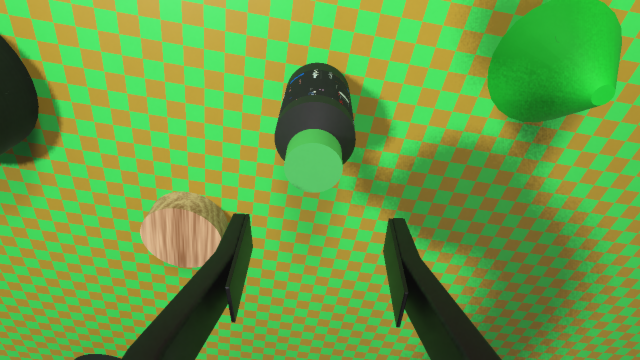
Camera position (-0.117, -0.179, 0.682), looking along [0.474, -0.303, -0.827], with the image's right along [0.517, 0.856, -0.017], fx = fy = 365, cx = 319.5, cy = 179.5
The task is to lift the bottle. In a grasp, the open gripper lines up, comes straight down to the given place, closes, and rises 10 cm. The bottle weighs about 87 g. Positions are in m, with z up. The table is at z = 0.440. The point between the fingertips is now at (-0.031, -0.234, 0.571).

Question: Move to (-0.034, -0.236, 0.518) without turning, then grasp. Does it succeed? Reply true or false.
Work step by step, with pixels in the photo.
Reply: Open fingertips: (261, 160) and (365, 163)
Their height above the table: 0.078 m
Way in: clear.
The fingers overlap it by 0.018 m from their tips.
Width at the pads: 0.029 m
Once gripped, the pads press on it about 30° from head-on.
Weight: about 87 g
Center of mass: (316, 120), 0.006 m horizontally from the middle of where it's gripped
The pads can hold that.
Answer: true
